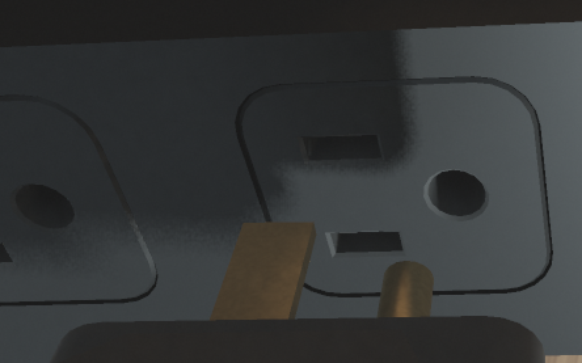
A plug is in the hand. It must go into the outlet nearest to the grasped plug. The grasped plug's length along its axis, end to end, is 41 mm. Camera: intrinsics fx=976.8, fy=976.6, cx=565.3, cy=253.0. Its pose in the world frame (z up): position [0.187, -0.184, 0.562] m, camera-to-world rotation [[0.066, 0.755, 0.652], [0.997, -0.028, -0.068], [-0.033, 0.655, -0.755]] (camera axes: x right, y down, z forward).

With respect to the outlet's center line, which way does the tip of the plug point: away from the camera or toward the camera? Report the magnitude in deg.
1° away

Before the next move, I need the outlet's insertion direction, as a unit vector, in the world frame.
[0.00, 0.00, -1.00]

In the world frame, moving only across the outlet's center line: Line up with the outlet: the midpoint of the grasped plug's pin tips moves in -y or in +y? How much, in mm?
2.8 mm +y

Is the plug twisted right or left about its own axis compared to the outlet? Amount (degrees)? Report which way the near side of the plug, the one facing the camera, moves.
4° right

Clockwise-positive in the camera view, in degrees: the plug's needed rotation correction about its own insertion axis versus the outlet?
-4°

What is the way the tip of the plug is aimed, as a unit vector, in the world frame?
[0.00, -0.06, -1.00]

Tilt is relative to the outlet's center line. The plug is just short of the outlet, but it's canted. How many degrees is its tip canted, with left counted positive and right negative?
+3°

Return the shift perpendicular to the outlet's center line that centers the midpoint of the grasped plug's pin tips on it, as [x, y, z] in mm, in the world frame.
[1.1, 2.8, 0.0]

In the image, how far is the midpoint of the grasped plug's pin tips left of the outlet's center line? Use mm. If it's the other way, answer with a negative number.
+3.0

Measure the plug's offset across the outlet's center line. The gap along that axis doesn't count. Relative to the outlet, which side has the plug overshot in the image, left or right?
Left

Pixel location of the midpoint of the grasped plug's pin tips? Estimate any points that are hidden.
(347, 276)

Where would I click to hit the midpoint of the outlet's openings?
(401, 197)

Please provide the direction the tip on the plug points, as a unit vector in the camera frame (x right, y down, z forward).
[-0.03, -0.65, 0.76]

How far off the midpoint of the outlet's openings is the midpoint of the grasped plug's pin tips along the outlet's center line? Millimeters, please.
13.6 mm

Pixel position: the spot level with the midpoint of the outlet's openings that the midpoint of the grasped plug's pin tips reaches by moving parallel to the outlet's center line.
(373, 190)

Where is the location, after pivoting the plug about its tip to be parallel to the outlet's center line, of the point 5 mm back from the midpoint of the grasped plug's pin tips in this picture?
(336, 313)
